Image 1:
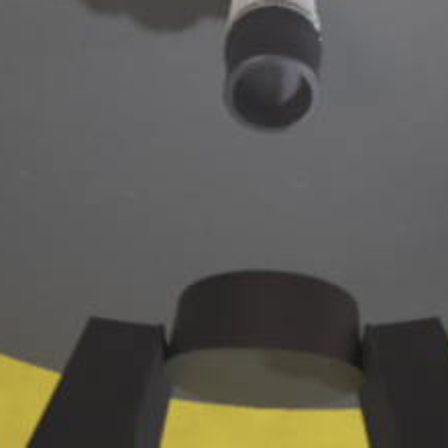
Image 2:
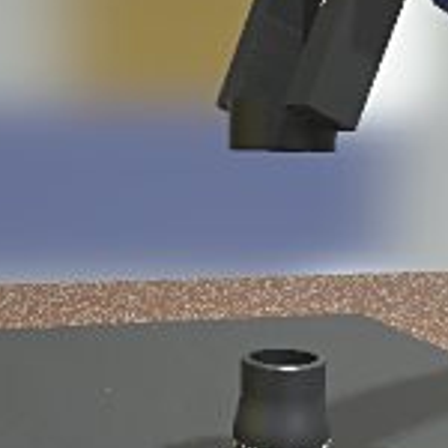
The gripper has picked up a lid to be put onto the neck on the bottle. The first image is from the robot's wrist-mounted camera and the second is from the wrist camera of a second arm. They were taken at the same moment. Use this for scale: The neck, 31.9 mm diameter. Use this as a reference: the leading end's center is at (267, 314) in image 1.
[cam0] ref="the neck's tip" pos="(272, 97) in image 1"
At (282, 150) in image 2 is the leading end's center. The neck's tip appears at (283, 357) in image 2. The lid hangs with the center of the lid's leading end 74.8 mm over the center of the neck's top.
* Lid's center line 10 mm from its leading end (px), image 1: (265, 355)
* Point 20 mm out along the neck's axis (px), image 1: (271, 138)
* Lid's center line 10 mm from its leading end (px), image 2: (283, 120)
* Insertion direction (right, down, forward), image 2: [-0.02, 0.96, 0.27]
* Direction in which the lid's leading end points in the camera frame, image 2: [-0.02, 0.97, 0.23]
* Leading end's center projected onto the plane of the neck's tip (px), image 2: (275, 358)
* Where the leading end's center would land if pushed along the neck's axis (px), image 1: (272, 105)
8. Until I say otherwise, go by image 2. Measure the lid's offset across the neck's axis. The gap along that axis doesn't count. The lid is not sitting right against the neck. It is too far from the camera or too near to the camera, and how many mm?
Too near to the camera, by 2 mm.
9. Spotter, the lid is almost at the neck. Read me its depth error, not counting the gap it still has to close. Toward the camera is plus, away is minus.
+2 mm
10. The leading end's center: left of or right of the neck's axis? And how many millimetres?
3 mm left
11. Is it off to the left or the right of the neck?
left
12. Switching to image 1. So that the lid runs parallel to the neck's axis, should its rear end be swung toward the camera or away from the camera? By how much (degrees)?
1 degree away
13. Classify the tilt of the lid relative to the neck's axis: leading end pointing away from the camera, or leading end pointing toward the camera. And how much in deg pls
1 degree away
